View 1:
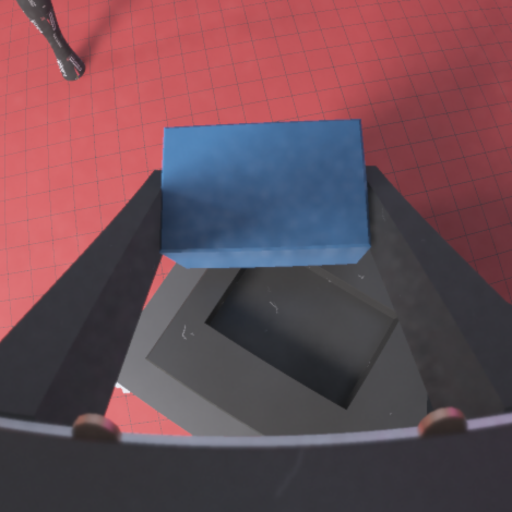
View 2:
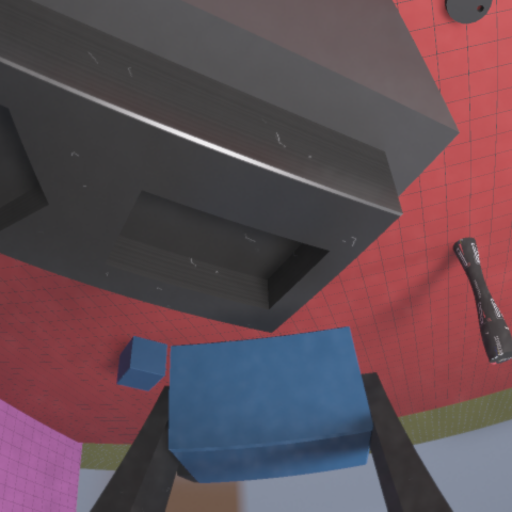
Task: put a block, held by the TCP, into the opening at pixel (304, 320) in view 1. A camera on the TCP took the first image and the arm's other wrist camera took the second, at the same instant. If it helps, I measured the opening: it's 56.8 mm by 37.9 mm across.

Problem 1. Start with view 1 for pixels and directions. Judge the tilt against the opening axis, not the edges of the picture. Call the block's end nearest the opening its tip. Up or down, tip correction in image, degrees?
Down 5°
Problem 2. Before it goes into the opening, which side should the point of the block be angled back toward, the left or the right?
It should be angled back toward the left.
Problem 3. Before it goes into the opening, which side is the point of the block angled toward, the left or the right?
It's angled toward the right.
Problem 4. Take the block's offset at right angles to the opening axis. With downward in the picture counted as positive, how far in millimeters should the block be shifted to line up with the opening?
+32.2 mm
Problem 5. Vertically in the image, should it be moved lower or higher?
Lower
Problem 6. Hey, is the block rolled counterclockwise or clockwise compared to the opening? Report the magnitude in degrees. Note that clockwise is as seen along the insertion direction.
33° counterclockwise
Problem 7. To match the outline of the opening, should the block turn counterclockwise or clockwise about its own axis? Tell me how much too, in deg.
33° clockwise
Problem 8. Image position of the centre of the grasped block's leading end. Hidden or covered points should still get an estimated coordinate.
x=269, y=213
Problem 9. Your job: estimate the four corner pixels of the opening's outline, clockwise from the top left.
x=263, y=233, x=402, y=315, x=346, y=410, x=204, y=322
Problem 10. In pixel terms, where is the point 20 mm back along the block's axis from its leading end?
x=265, y=197
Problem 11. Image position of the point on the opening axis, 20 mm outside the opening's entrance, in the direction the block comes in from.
x=308, y=313
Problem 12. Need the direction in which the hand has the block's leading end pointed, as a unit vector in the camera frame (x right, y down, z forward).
[0.07, 0.30, 0.95]
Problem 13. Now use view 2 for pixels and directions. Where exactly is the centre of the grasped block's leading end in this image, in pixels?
x=265, y=363
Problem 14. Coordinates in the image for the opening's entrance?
x=213, y=260
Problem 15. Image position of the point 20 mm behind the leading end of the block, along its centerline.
x=271, y=419
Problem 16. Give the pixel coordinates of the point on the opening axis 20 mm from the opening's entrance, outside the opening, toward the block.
x=211, y=319
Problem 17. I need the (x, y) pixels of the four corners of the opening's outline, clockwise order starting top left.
x=141, y=190, x=330, y=250, x=268, y=309, x=105, y=264
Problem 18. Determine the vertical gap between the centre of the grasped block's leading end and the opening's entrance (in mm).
19.8
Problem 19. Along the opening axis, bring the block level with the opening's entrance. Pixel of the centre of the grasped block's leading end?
x=263, y=311
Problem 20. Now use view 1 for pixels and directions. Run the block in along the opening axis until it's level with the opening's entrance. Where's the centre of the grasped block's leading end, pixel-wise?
x=269, y=230
